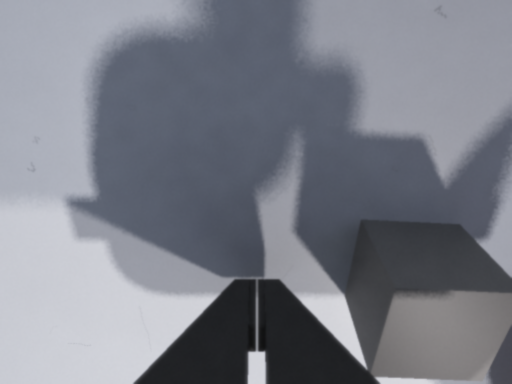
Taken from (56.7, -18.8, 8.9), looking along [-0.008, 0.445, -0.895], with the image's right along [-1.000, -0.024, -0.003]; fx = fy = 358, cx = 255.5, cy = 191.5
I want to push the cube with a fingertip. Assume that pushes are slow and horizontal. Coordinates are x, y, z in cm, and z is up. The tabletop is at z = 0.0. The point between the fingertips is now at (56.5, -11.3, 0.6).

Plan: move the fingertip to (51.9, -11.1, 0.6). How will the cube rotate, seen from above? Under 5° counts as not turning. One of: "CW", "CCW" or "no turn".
CCW
